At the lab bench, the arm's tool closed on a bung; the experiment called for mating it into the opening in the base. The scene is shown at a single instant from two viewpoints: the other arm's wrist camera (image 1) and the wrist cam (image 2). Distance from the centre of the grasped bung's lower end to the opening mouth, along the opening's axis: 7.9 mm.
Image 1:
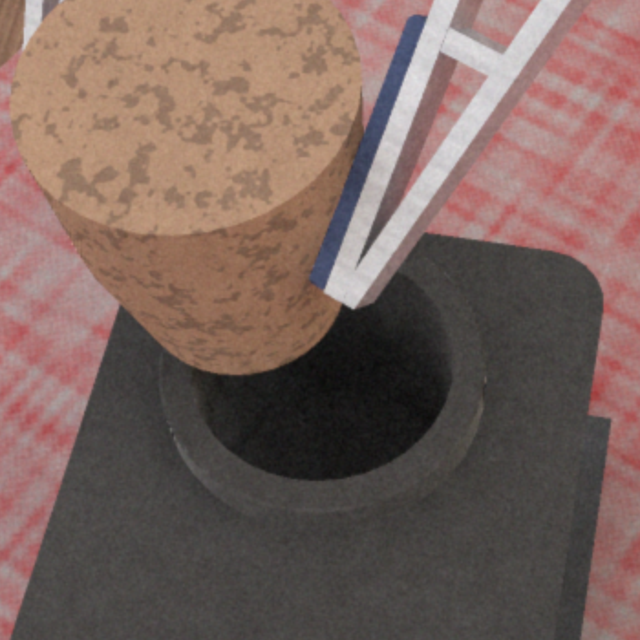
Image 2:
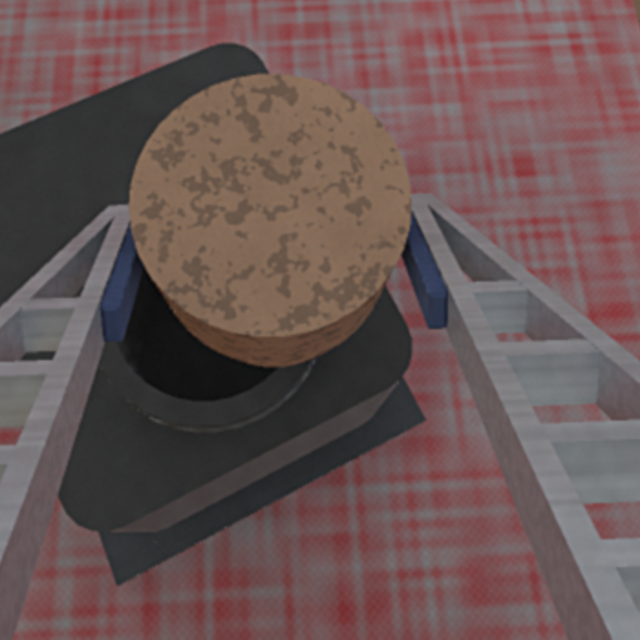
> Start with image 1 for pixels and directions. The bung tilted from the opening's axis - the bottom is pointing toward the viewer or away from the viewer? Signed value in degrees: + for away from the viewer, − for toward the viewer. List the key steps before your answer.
If it were straight, the bung would be seen about 34° from end-on
It's seen about 32° from end-on
Its rear end leans 34 - 32 = 2° toward the viewer, so its bottom points away from the viewer
=> +2
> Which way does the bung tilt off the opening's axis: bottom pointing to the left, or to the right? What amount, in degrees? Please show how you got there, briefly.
Bottom at (243, 282)
30 mm back along its center line: (200, 136)
If it were straight, that would be at (207, 126)
The difference has a component of 8.7 px to the left
At about 9.45 px/mm, that's 8.7 / 9.45 = 0.9 mm
Its rear end leans asin(0.9 / 30) = 2° that way, so its bottom points to the right
=> right, 2°
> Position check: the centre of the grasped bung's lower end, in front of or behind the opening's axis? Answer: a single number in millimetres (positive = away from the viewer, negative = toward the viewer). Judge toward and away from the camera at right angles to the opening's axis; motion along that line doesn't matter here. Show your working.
Image 1: bottom at (243, 282), opening at (322, 361)
Image 2: bottom at (274, 286), opening at (206, 298)
Let g be the gap along the axis, d the offset away from image 1's camera, and s the offset to the right in image 1
s ≈ -8.0 mm
In image 1 it looks 11.2 mm out along the axis: 0.51 g + 0.86 d + 0.04 s = 11.2
In image 2 it looks -1.9 mm out along the axis: 0.25 g - 0.85 d - 0.46 s = -1.9
Solving: g = 7.7 mm, d = 8.8 mm
=> +8.8
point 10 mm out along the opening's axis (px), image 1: (316, 320)
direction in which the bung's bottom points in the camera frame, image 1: [0.04, 0.40, 0.91]
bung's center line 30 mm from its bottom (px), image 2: (271, 219)
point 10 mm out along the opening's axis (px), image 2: (201, 283)
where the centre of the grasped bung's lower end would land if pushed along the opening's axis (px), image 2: (274, 298)
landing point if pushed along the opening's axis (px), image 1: (250, 316)
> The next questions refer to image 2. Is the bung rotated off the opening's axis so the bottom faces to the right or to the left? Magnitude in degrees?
0°
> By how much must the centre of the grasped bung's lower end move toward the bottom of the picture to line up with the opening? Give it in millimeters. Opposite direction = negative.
+0.1
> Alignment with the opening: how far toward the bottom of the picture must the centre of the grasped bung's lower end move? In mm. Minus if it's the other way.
+0.1
